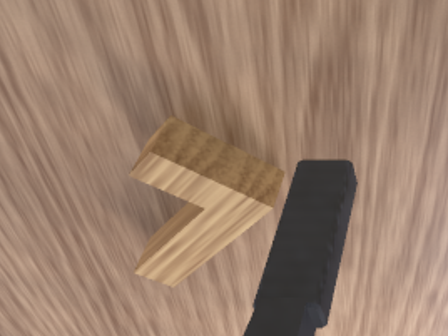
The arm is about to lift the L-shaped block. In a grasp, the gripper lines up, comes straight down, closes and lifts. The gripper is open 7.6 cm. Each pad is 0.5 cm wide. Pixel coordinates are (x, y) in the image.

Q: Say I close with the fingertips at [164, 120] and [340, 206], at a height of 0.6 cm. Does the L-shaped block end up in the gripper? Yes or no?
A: No
